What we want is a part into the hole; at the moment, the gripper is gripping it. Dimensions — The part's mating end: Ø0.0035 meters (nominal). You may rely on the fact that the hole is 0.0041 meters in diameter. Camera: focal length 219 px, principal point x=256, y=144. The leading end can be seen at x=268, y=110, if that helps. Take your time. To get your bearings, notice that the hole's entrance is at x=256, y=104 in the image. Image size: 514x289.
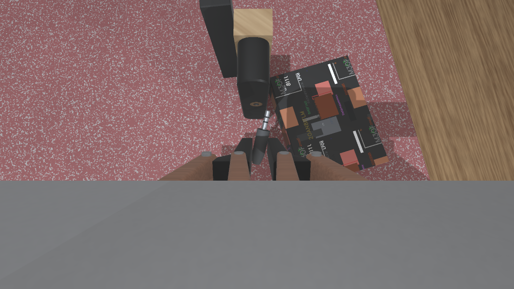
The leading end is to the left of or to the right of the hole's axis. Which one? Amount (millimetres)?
right, 8.3 mm
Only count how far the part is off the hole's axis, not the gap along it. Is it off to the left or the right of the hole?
right
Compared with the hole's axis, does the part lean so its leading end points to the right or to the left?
right
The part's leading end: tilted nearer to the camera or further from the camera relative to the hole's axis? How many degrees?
nearer, 20°
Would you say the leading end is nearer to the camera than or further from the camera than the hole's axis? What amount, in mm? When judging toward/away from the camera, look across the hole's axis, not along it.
further, 1.2 mm
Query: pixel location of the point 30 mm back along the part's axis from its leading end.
x=258, y=151
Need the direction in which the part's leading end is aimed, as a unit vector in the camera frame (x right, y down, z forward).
[0.21, -0.96, -0.20]
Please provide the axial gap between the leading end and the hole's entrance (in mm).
4.2 mm
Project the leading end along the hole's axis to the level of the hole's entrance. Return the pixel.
x=268, y=104
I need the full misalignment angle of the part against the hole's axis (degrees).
24°
